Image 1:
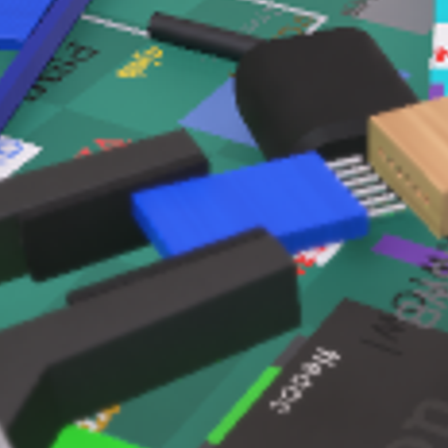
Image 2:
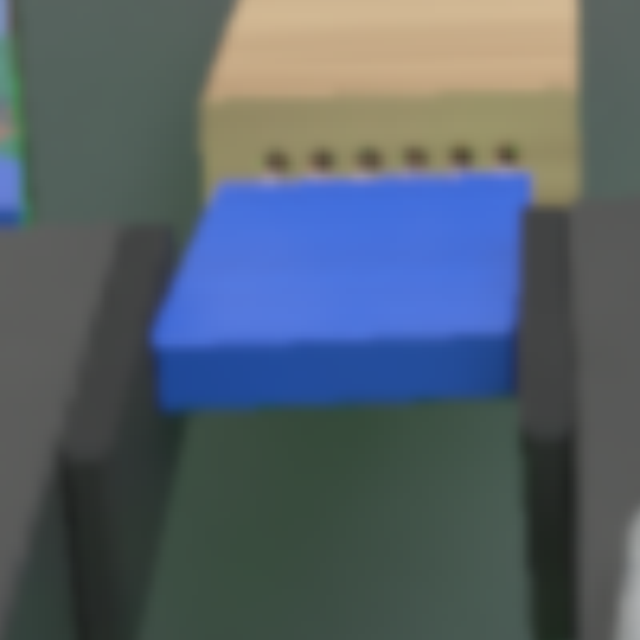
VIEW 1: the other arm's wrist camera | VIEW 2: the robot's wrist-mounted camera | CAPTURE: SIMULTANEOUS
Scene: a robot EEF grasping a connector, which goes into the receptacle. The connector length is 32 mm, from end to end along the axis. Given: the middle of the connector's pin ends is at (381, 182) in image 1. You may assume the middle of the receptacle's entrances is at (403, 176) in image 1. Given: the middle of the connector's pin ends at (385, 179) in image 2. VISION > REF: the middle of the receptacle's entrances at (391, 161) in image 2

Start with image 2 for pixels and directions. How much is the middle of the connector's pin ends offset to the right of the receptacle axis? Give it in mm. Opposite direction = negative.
0

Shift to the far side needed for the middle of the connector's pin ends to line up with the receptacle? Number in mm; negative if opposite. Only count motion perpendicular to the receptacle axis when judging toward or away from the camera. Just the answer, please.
0

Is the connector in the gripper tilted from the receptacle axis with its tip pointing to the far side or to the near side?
Far side

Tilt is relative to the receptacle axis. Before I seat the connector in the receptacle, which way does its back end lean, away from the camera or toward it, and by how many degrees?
Toward the camera, by 2 degrees.

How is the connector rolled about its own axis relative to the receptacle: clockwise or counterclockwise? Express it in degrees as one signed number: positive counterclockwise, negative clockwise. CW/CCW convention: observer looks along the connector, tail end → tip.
1
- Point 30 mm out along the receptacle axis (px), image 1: (197, 238)
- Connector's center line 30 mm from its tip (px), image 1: (170, 234)
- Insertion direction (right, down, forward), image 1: [0.88, -0.29, 0.37]
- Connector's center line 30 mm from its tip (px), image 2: (338, 355)
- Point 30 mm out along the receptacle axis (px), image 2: (357, 357)
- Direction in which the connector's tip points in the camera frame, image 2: [-0.02, -0.22, 0.98]
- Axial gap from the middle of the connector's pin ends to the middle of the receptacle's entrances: 3 mm
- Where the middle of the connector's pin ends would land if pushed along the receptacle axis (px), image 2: (388, 160)
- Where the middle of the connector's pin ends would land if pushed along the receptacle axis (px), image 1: (403, 175)
